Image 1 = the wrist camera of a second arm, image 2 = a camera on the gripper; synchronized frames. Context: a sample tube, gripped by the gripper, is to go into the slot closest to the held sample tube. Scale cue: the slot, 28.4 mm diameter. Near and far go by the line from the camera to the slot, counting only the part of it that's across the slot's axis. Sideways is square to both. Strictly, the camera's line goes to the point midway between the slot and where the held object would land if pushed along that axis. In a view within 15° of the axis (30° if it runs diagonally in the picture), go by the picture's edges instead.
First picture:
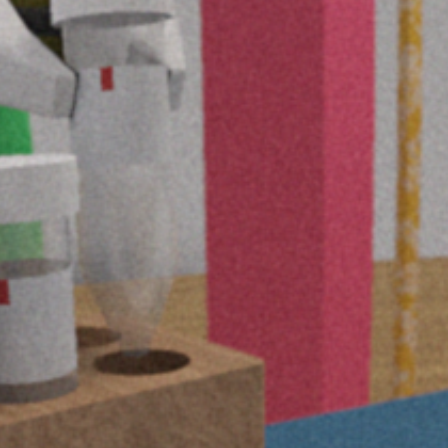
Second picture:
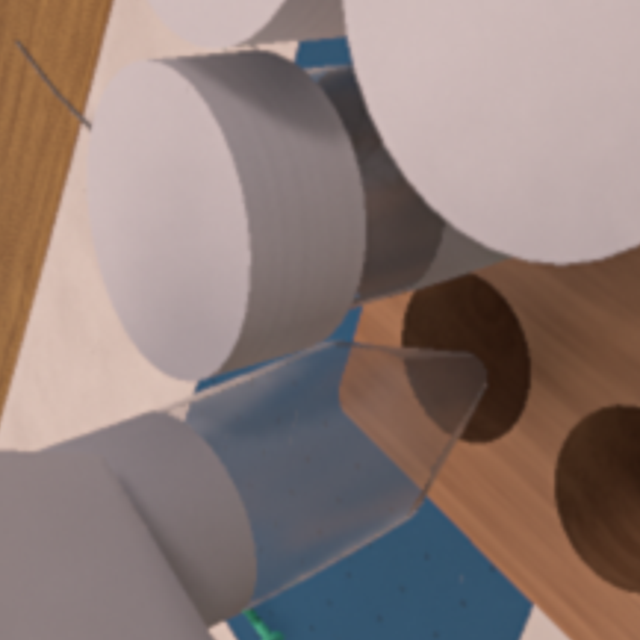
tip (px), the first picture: (135, 353)
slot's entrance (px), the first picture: (141, 361)
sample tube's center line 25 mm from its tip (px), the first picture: (129, 266)
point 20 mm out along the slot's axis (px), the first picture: (138, 292)
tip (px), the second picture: (469, 374)
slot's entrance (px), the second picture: (462, 357)
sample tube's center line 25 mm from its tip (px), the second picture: (355, 436)
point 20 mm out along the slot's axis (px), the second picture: (367, 394)
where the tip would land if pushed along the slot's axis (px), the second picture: (476, 371)
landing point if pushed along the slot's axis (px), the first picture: (135, 359)
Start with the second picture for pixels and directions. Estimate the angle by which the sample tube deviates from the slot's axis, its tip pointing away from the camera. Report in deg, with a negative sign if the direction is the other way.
2
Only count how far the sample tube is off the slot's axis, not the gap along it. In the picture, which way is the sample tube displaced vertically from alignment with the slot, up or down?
Down
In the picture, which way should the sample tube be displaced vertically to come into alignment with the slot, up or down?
Up
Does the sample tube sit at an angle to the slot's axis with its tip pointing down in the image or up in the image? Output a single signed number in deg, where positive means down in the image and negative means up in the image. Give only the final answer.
-5
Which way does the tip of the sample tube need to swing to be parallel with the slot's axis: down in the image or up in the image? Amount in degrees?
5° down
